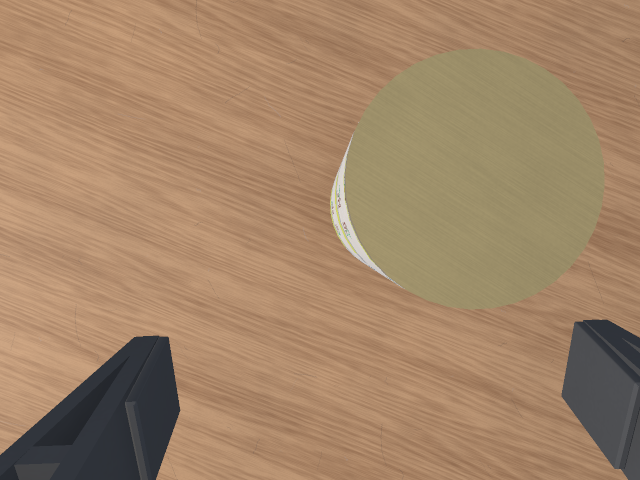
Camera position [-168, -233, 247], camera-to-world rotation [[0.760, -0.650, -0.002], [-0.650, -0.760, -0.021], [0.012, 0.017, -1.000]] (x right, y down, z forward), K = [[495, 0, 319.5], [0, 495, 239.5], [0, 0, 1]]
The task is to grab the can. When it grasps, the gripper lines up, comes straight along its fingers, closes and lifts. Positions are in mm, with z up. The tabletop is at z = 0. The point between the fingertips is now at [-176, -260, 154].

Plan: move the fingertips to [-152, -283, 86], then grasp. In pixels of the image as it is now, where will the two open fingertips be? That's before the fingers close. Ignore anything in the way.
[337, 318] and [562, 310]

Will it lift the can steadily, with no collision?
No
